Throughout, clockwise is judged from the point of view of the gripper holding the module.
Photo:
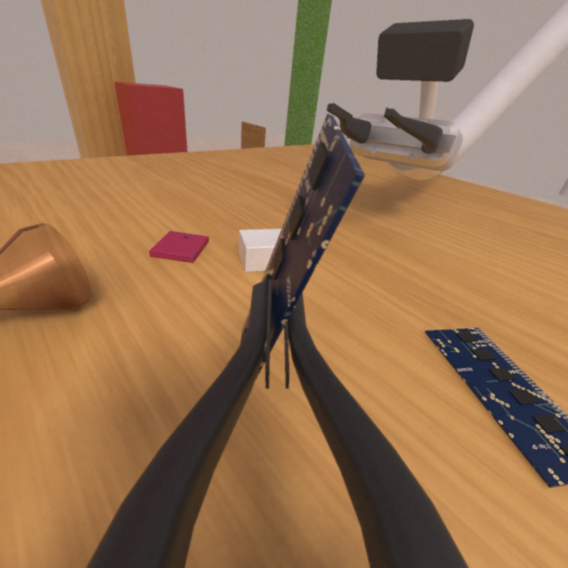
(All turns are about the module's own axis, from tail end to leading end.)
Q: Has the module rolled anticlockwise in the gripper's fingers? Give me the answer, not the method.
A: no
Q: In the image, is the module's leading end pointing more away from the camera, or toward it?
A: away
